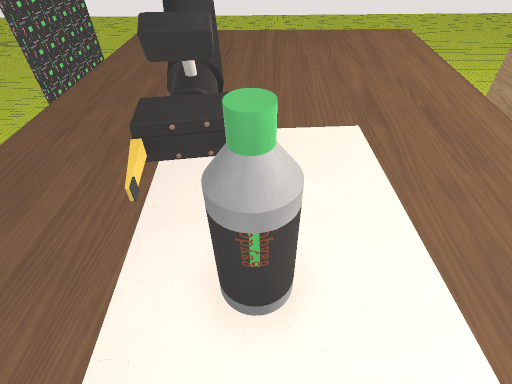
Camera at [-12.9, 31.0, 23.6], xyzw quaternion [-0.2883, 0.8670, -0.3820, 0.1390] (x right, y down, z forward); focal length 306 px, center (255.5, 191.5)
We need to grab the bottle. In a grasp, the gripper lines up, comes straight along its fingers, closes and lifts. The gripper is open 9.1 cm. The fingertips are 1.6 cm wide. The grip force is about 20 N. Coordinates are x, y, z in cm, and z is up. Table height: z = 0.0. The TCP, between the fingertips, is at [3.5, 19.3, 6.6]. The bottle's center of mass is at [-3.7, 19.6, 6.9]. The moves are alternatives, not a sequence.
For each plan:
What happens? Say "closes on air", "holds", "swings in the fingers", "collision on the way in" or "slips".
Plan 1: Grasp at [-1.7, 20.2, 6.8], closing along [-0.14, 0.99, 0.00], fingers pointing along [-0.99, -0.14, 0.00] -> slips
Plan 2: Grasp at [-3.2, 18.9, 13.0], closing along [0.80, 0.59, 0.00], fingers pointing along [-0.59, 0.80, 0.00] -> slips
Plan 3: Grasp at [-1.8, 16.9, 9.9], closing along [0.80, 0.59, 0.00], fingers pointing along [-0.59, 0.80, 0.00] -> closes on air
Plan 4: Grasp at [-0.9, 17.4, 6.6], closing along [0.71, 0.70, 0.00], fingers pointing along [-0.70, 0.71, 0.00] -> closes on air
